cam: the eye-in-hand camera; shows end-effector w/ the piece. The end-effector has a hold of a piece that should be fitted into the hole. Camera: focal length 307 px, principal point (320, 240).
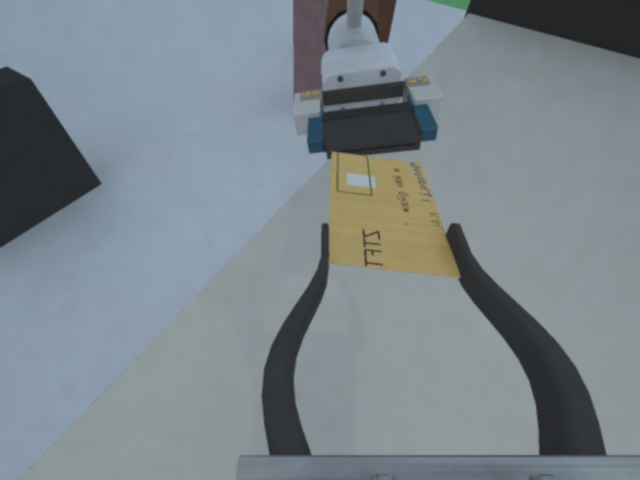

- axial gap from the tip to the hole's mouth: 21 mm

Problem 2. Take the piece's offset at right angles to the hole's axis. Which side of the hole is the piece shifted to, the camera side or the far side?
The camera side, 8 mm.

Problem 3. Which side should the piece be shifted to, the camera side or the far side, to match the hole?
The far side, 8 mm.

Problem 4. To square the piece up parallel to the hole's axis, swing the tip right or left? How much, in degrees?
1 deg left

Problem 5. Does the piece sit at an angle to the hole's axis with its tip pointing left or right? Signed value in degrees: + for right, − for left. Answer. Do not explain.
1
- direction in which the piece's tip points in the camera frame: [0.05, -0.71, 0.70]
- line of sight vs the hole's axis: 34 deg

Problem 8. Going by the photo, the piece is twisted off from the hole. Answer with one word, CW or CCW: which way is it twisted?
CW

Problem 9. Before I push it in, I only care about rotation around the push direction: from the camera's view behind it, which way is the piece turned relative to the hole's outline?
Clockwise
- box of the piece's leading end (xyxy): [334, 151, 419, 164]
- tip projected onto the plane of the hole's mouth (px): (372, 138)
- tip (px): (376, 158)
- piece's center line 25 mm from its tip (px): (380, 182)
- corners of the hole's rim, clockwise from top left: (331, 152), (415, 143), (414, 146), (331, 154)
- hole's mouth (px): (372, 149)

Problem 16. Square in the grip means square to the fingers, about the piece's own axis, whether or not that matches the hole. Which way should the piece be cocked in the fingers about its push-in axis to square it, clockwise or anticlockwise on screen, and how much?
anticlockwise, 7°

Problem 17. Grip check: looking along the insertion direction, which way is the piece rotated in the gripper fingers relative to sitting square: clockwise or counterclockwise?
Clockwise

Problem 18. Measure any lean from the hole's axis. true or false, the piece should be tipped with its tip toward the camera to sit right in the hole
true
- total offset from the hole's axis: 8 mm
